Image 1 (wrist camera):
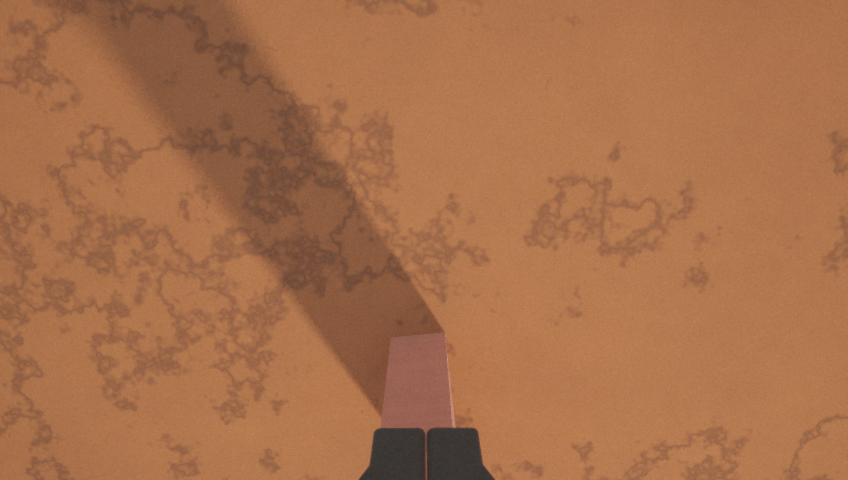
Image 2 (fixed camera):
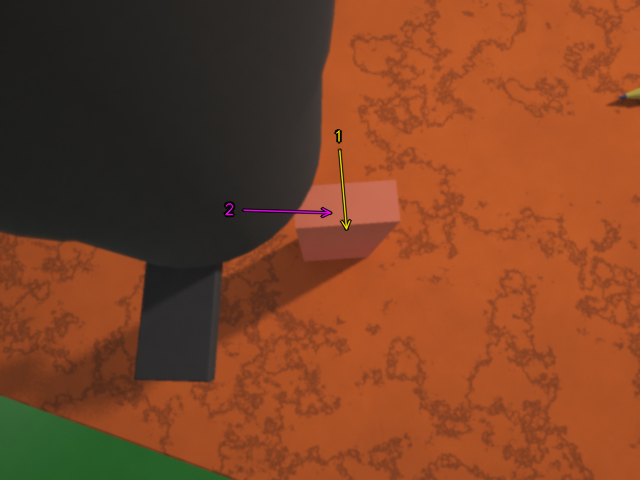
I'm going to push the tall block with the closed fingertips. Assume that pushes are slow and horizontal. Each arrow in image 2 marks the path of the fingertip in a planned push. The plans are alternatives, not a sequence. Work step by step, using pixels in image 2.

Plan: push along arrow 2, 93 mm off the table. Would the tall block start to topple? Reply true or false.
Center of mass: (339, 230)
Path: (243, 210) to (330, 212)
The push is 93 mm up, and the edge of the base is 22 mm past the center of mass.
Tipping takes table friction over about 0.2, and most tables have more.
Answer: true

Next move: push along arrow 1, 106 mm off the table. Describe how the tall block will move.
Center of mass: (339, 230)
Path: (339, 150) to (346, 228)
The push is 106 mm up, and the edge of the base is 9 mm past the center of mass.
Tipping takes table friction over about 0.1, and most tables have more.
Answer: It starts to tip over.
